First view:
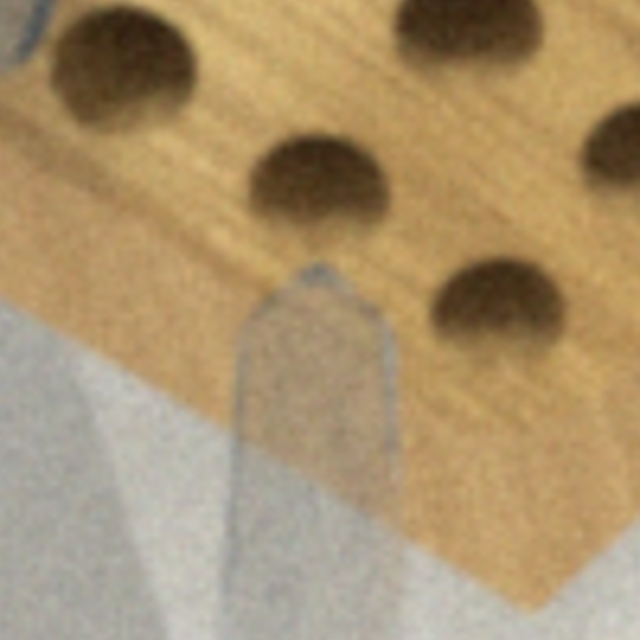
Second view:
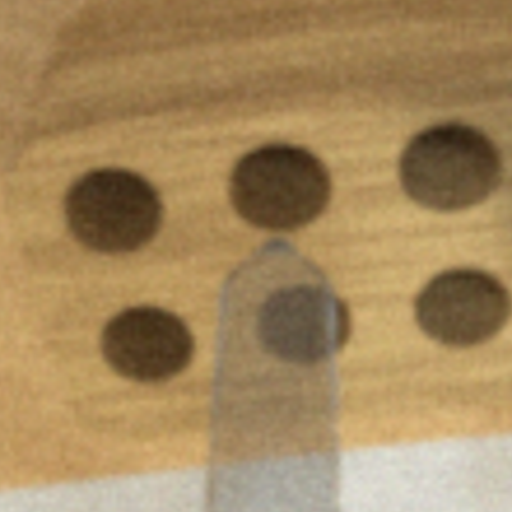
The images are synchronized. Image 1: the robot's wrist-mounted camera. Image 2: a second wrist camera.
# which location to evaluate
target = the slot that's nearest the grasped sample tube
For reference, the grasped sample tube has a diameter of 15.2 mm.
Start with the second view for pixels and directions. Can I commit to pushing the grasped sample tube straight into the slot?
Yes. It's lined up and straight, so push it straight in.
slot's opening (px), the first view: (318, 195)
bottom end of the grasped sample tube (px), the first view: (318, 278)
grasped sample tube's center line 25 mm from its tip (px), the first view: (315, 419)
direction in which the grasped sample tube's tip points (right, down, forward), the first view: [0.01, -0.74, 0.68]
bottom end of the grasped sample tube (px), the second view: (277, 248)
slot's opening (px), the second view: (279, 188)
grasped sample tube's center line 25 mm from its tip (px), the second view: (275, 351)
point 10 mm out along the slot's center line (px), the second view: (278, 221)
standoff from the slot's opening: 17.4 mm
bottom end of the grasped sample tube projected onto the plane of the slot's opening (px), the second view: (278, 188)
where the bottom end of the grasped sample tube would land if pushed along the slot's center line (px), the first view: (320, 195)
